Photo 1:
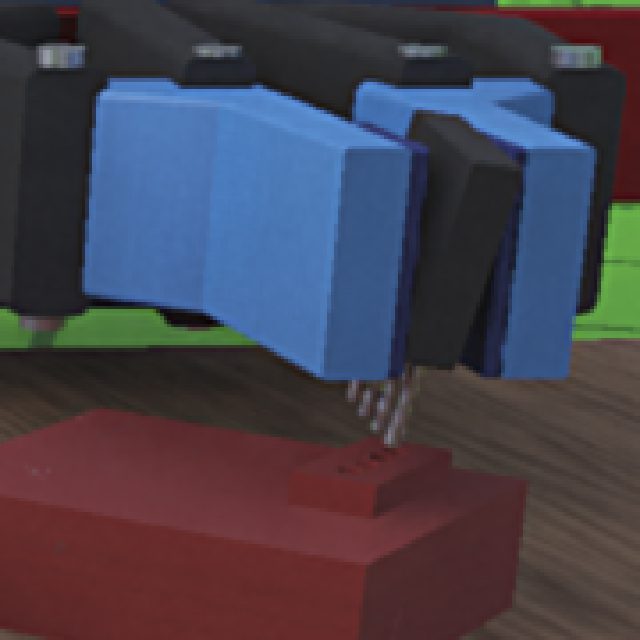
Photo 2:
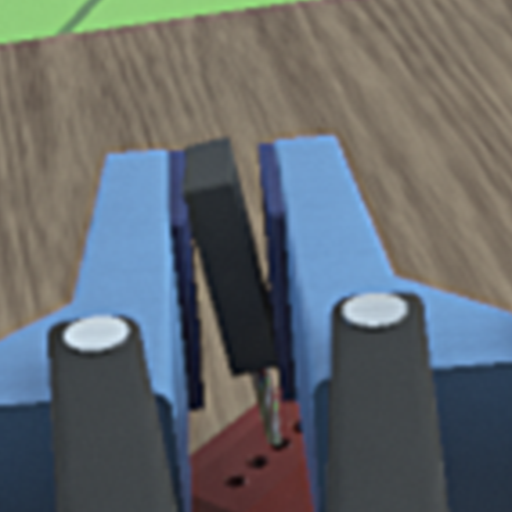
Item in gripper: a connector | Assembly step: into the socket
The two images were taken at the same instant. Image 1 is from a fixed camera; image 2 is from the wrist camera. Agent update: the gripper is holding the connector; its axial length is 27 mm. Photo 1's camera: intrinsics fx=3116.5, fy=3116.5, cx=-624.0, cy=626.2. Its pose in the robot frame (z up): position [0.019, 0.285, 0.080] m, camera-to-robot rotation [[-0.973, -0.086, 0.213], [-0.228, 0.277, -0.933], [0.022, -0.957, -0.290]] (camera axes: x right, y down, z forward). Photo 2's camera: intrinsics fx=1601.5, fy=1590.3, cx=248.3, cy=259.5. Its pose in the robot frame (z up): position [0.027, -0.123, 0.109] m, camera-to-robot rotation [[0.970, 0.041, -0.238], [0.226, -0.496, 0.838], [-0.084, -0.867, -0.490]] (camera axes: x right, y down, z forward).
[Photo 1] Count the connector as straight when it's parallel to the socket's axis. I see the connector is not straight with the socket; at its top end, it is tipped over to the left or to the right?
It is tipped to the right.
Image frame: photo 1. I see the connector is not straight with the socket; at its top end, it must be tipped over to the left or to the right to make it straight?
It must be tipped to the left.
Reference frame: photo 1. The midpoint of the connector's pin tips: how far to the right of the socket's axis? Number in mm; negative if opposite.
-0.4
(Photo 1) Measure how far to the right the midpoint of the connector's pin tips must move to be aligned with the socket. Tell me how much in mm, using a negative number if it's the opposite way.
0.4
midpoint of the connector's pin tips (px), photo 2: (272, 417)
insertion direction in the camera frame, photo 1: [-0.02, 0.96, 0.29]
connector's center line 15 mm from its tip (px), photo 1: (425, 264)
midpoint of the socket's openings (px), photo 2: (268, 452)
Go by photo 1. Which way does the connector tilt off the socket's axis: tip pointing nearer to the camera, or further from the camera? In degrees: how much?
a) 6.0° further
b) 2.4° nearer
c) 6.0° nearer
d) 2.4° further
a
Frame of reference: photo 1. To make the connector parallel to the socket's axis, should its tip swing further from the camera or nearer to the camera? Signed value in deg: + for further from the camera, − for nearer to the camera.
-6.0
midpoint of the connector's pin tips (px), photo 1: (372, 421)
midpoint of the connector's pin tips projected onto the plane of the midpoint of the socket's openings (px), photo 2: (275, 448)
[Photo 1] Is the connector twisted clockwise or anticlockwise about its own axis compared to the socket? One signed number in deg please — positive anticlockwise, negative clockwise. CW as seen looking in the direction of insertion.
41.3
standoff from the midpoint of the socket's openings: 3.7 mm
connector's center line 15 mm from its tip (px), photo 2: (236, 277)
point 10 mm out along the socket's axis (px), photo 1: (386, 350)
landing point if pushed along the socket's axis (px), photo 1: (367, 461)
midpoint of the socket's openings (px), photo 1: (373, 460)
